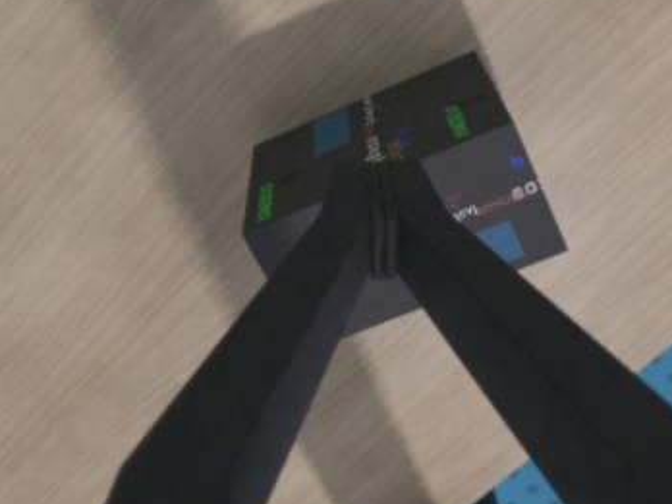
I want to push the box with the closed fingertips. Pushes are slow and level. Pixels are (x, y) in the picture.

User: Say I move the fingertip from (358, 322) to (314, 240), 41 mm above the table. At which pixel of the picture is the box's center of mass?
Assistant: (396, 192)

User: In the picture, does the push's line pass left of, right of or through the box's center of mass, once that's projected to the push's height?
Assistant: Left of it

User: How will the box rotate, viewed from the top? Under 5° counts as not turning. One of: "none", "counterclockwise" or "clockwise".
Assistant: clockwise
